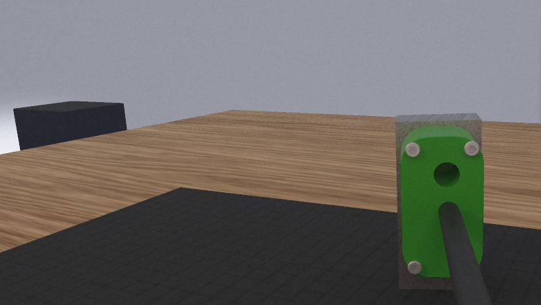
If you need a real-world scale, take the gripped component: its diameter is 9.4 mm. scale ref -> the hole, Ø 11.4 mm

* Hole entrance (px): [446, 174]
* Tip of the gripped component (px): [448, 212]
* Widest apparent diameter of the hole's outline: 26 px
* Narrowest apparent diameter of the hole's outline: 25 px
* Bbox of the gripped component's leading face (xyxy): [438, 201, 459, 222]
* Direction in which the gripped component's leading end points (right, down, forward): [0.14, -0.17, 0.97]
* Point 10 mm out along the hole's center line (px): [448, 180]
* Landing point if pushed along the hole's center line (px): [448, 208]

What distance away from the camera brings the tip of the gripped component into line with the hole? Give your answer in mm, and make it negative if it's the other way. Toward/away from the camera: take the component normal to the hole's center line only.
-15.4

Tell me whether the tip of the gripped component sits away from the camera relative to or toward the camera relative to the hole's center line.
Away

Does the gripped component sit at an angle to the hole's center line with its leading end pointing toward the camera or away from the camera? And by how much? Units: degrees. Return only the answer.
Away, 3°

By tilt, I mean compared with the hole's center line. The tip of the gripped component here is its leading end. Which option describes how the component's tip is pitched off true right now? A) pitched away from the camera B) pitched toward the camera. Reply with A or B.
A
